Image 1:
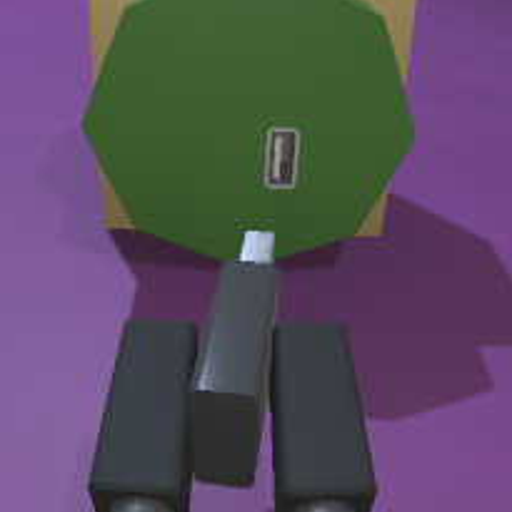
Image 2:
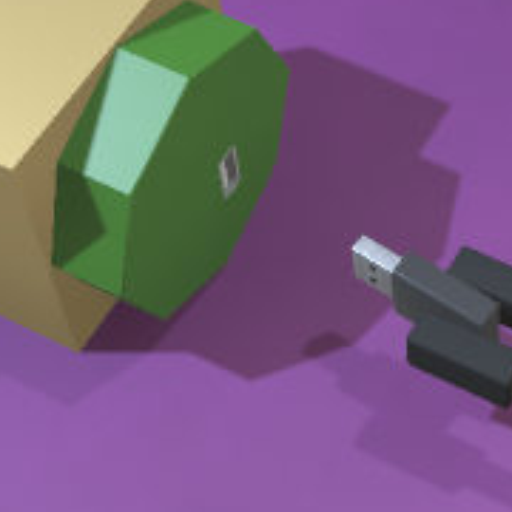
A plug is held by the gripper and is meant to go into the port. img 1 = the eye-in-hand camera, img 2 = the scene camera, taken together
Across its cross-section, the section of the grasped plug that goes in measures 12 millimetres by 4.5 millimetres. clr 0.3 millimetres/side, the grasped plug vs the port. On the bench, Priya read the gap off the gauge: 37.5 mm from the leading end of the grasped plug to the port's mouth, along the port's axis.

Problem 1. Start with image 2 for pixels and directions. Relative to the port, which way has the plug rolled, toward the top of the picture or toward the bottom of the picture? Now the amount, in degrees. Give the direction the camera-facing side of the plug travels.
down, 1°

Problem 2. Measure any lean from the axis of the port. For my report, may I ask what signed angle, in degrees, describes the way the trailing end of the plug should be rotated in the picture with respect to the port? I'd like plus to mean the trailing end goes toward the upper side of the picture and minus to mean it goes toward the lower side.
+7°

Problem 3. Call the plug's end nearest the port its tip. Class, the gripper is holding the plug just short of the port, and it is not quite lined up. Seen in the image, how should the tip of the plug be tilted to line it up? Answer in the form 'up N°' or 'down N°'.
down 7°

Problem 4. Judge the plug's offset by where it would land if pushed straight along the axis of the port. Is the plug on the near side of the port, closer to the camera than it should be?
Yes

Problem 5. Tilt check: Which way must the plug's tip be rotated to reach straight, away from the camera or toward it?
The tip must be rotated 4° toward the camera.
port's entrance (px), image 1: (281, 159)
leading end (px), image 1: (259, 262)
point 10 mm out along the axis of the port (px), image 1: (284, 180)
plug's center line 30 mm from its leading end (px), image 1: (231, 405)
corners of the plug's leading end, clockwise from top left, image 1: (246, 229), (275, 232), (271, 293), (244, 291)
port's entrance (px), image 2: (229, 172)
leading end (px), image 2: (358, 255)
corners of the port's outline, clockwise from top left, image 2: (232, 148), (238, 180), (226, 196), (220, 164)
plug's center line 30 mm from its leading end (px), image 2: (467, 321)
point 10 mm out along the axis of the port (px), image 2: (266, 188)
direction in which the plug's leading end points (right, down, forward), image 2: [-0.82, -0.48, 0.32]
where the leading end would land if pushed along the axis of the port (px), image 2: (216, 192)
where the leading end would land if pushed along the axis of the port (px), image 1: (254, 160)
